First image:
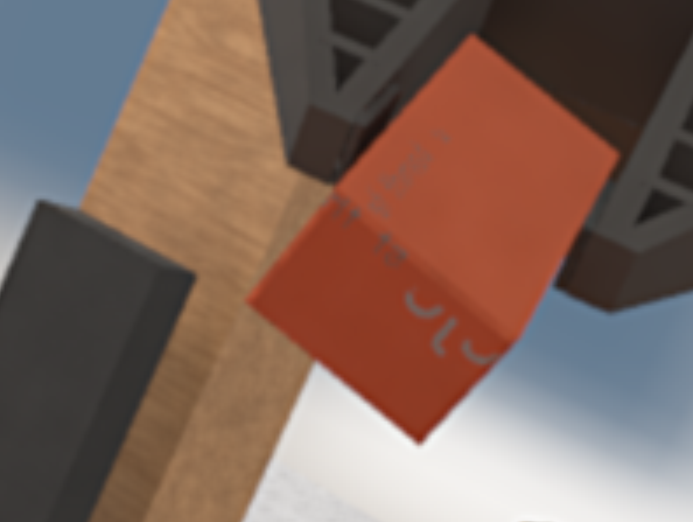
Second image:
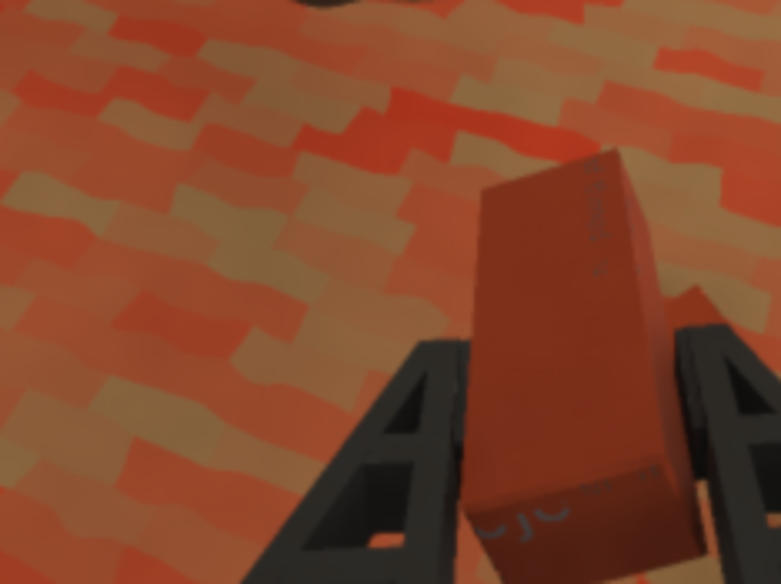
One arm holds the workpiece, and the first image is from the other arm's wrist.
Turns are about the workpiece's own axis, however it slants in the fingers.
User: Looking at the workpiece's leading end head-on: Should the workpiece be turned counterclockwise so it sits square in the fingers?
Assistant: Yes
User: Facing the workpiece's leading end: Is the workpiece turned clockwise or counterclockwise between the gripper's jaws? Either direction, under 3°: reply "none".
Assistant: Clockwise
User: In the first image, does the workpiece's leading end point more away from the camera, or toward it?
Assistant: Toward
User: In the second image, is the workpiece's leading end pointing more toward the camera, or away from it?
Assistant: Away
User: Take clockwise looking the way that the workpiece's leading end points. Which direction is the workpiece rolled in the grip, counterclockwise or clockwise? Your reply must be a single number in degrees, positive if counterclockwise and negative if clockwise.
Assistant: 16
